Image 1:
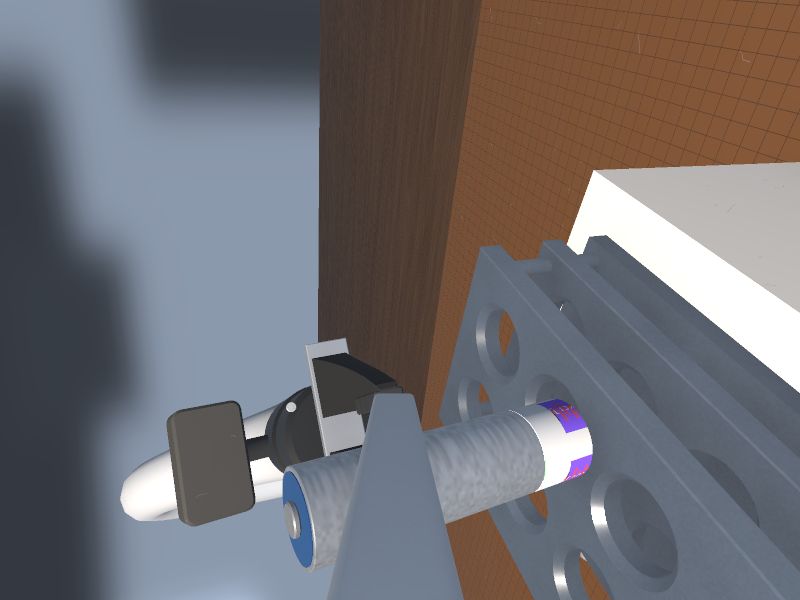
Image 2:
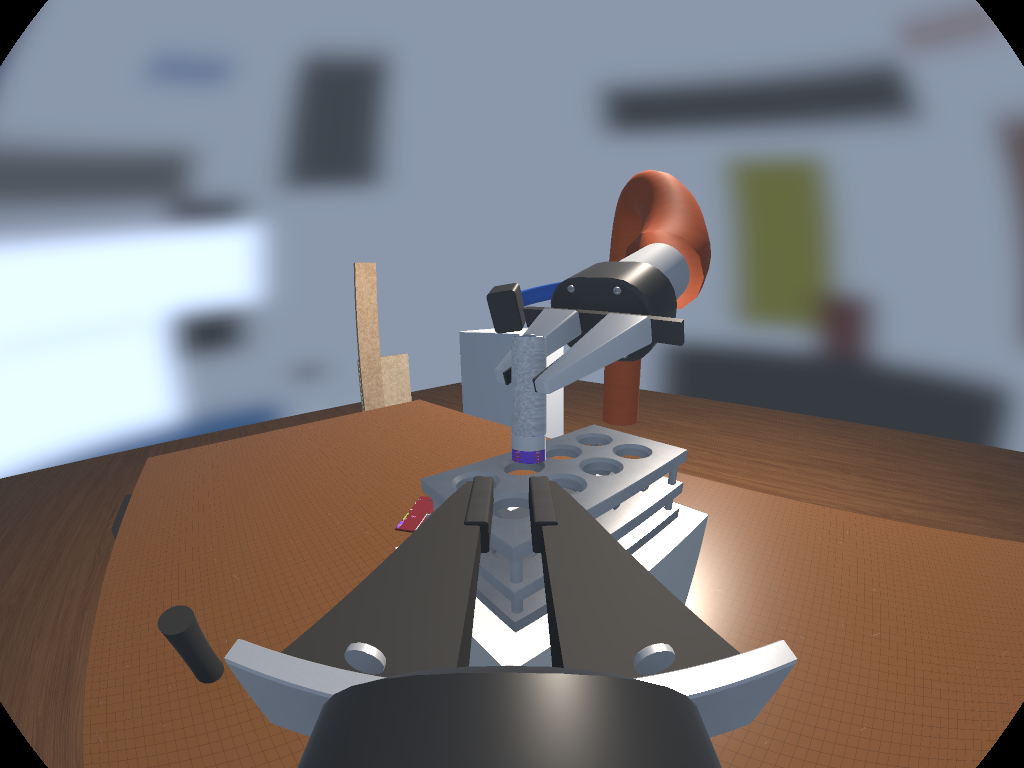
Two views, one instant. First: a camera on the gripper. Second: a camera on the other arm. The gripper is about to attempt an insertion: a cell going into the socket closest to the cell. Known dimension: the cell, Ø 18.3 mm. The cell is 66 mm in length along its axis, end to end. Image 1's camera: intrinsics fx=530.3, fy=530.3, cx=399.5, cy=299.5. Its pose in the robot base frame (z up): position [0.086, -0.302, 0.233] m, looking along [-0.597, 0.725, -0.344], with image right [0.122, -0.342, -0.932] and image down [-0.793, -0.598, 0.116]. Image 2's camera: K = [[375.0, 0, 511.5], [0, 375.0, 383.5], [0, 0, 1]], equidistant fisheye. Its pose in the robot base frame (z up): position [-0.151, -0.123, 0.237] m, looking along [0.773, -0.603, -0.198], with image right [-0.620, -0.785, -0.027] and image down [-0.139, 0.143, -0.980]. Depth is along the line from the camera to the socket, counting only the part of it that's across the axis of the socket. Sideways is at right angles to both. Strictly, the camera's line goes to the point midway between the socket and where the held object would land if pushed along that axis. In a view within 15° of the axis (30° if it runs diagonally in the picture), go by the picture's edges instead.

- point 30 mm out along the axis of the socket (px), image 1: x=442, y=447
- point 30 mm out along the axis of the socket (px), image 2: x=521, y=410
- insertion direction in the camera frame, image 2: [0.03, 0.98, 0.20]
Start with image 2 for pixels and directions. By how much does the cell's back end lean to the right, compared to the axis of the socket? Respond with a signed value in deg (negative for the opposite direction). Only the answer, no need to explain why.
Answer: 1
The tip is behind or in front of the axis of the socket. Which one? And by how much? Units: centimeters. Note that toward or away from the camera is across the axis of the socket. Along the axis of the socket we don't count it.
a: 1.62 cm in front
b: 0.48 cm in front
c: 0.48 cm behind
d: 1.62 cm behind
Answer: c
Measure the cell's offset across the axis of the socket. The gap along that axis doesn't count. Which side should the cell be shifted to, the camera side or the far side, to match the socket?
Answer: The camera side, 4.8 mm.
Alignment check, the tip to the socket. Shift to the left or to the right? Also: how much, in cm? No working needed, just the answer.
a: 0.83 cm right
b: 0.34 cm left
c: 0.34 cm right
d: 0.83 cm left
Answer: b
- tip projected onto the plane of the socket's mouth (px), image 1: x=567, y=436
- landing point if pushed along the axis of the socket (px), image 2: x=528, y=462
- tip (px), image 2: x=528, y=459
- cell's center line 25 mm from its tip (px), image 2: x=528, y=413
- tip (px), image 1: x=562, y=437
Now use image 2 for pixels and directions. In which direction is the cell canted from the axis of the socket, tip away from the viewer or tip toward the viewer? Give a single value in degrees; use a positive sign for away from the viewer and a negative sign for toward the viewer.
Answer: -8
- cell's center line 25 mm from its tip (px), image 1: x=477, y=463
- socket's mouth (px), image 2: x=522, y=465
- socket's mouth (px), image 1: x=552, y=421
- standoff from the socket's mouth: 0.13 cm
